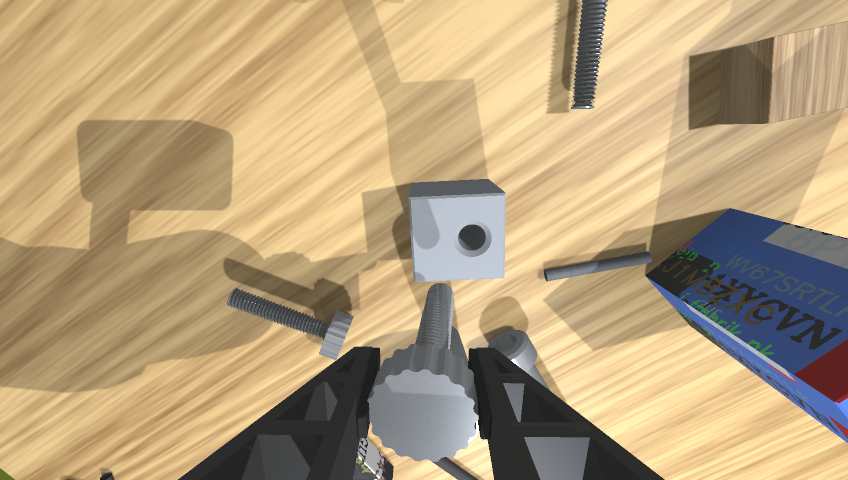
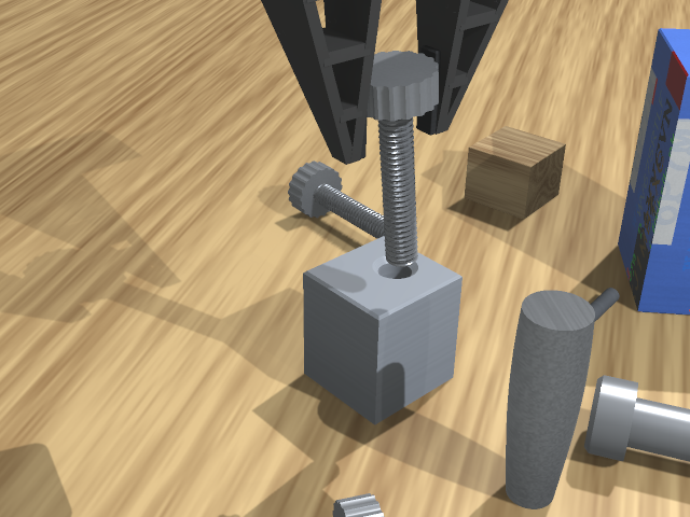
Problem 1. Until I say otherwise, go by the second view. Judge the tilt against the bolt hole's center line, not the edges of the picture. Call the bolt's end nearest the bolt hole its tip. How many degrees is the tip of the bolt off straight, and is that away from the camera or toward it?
4°, away from the camera

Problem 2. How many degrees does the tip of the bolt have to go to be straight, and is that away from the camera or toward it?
4°, toward the camera

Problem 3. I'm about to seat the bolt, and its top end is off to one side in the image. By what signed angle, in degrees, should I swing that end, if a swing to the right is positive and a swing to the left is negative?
5°

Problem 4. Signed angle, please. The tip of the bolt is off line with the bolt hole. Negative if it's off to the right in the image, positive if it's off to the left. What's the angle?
-5°

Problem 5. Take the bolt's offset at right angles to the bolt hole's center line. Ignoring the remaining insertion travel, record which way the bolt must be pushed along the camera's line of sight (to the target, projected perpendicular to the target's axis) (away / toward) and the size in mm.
Away, 21.2 mm

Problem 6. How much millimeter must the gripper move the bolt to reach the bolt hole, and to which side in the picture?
1.9 mm to the left

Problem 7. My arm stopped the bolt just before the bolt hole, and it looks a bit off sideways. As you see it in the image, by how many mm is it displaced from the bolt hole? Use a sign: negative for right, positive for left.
-1.9 mm
